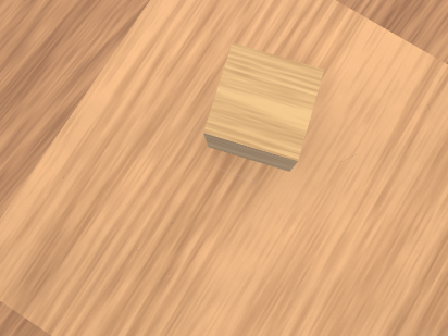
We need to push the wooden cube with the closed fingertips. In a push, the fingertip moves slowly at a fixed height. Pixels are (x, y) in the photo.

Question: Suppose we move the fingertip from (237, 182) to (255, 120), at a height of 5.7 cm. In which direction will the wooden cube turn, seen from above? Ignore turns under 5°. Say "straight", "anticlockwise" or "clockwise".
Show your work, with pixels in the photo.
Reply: In the photo, it goes mostly up.
The center of mass is at (262, 110). Projected to the push's height, it's at (264, 102).
The push's line passes through the center of mass.
Pushing up, through the center of mass, slides it with almost no turn.
Answer: straight
